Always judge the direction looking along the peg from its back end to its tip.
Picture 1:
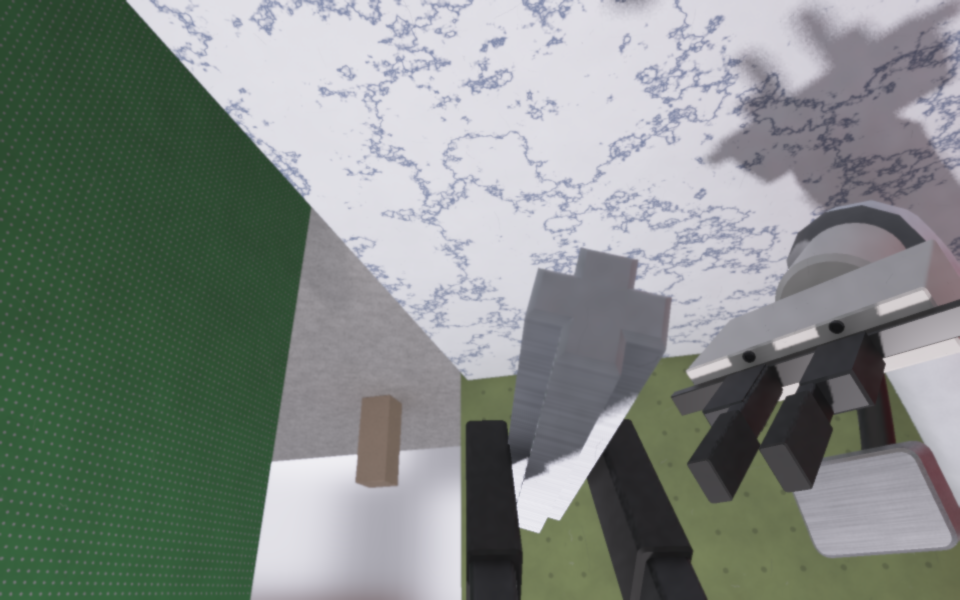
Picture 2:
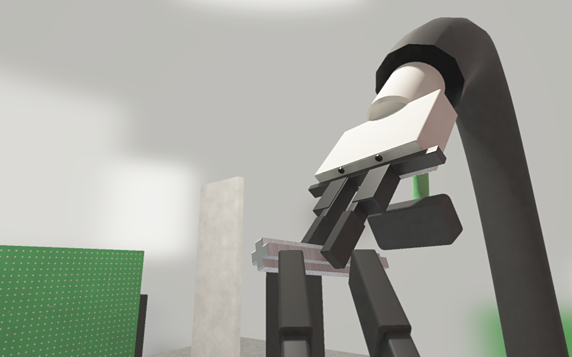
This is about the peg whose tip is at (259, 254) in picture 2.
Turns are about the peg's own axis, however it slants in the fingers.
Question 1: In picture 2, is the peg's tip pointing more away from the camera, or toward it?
toward

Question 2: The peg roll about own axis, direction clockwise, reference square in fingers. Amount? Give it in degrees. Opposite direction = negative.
17

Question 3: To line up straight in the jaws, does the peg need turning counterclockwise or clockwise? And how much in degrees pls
counterclockwise, 17 deg
